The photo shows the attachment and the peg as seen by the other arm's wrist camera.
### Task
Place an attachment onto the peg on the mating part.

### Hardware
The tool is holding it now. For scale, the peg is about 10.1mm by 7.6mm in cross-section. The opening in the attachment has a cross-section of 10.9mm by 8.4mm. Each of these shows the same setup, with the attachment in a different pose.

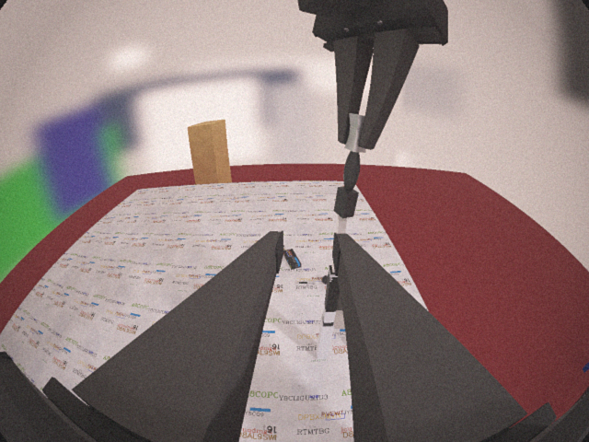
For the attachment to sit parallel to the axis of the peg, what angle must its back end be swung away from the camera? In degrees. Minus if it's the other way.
-1.7

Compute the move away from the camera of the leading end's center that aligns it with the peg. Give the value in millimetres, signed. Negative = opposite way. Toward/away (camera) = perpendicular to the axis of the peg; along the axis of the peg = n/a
+5
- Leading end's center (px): [343, 213]
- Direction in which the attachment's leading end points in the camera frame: [-0.08, 0.87, 0.49]
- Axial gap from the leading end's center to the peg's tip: 7 mm

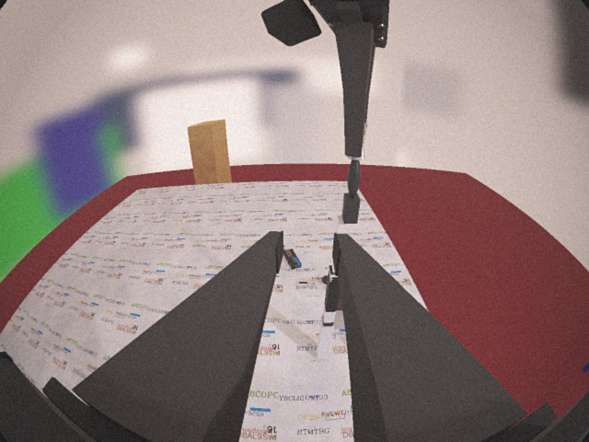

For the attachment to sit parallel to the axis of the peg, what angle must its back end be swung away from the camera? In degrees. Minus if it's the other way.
-0.2

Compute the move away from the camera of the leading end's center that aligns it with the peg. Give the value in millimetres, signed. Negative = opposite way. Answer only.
+1
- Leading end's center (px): [349, 219]
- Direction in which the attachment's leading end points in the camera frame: [0.01, 0.87, 0.50]
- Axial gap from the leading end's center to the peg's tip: 0 mm

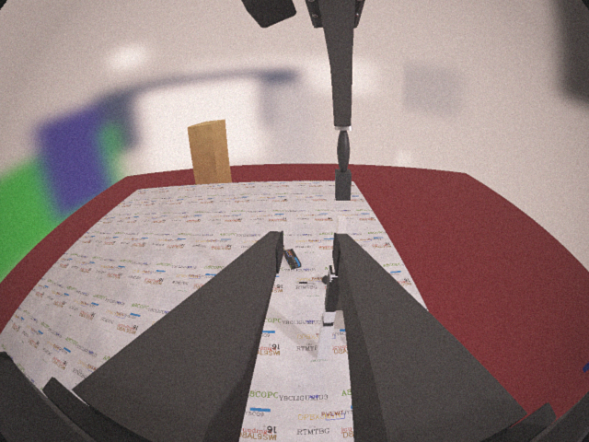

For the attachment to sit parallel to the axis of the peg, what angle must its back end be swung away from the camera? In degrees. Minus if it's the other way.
-1.7

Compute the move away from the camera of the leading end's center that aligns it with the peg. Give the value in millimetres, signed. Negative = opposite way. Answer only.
+4

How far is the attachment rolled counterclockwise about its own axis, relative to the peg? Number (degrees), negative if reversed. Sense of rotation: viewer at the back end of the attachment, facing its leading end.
-6.3
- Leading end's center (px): [342, 197]
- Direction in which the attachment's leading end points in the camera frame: [0.05, 0.88, 0.47]
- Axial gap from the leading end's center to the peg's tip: 23 mm

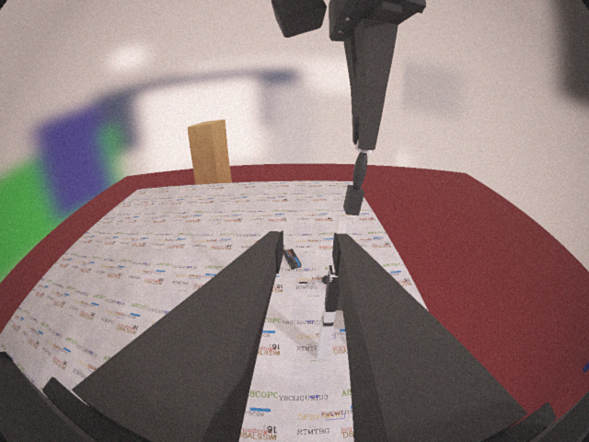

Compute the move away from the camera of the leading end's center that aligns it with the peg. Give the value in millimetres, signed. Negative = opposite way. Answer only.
-5
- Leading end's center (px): [350, 211]
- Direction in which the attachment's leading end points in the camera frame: [-0.09, 0.85, 0.51]
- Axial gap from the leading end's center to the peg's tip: 6 mm

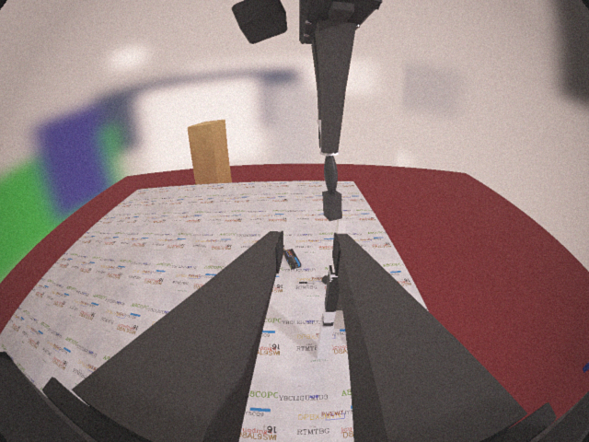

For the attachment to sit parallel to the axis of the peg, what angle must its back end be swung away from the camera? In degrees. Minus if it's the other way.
-2.5
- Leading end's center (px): [332, 216]
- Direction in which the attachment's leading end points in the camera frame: [0.10, 0.89, 0.44]
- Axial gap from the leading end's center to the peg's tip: 2 mm

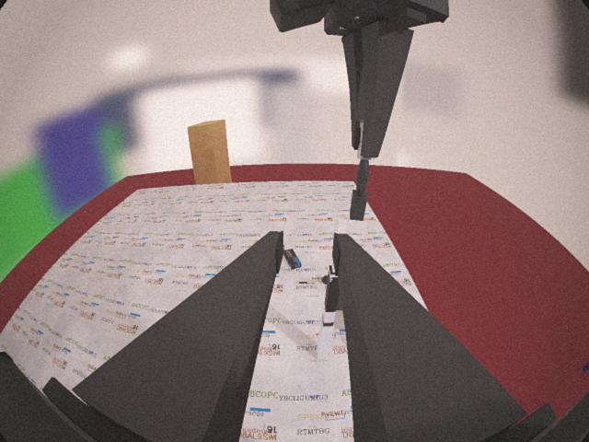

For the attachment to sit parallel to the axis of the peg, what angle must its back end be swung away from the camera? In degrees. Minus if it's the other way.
+4.8

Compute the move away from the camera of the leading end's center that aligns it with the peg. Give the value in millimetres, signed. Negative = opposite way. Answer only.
-4
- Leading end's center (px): [356, 215]
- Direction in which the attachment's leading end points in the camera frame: [0.01, 0.82, 0.58]
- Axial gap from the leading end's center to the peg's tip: 2 mm

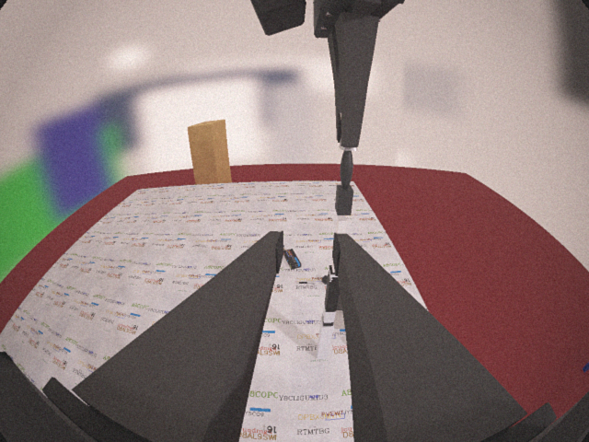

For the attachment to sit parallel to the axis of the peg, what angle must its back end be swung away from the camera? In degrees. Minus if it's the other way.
0.0

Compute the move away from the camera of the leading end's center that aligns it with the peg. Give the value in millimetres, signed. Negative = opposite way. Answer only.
0
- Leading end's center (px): [342, 211]
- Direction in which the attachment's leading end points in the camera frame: [0.01, 0.86, 0.50]
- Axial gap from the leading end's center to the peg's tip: 7 mm

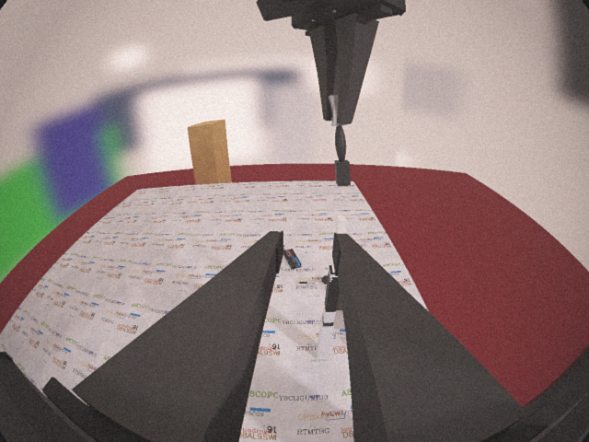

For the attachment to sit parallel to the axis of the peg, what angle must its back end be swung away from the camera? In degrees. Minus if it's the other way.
-4.0

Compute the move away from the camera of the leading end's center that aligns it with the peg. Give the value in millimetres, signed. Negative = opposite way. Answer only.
-30
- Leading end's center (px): [343, 184]
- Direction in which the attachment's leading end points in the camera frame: [0.12, 0.90, 0.42]
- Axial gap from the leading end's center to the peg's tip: 23 mm
